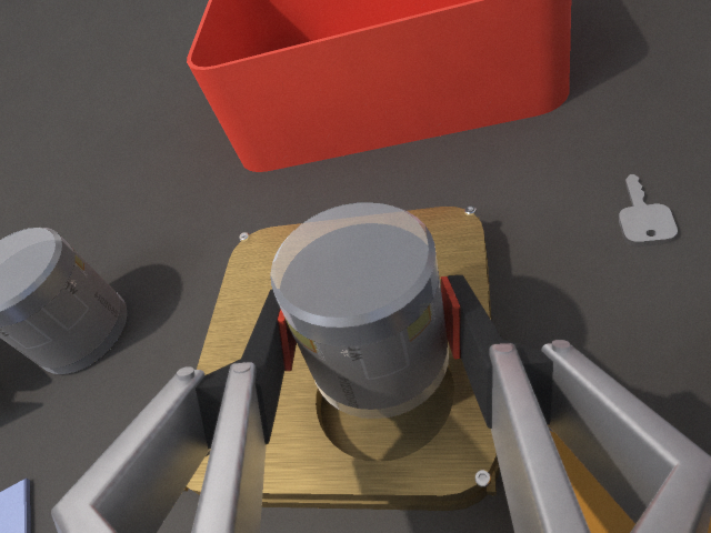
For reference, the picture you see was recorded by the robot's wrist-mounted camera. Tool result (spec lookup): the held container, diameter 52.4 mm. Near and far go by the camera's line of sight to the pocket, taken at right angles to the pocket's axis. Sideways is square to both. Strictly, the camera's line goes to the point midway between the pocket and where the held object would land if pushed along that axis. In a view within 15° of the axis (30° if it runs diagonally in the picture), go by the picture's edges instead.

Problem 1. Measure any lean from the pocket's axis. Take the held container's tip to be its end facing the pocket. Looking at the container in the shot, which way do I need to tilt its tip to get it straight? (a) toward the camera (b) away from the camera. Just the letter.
b
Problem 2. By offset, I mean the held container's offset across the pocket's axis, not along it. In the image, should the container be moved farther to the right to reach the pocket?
No
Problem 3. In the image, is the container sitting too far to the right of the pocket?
Yes
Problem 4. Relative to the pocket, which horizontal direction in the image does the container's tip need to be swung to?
Right
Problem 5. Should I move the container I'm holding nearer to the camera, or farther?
I should move it nearer.
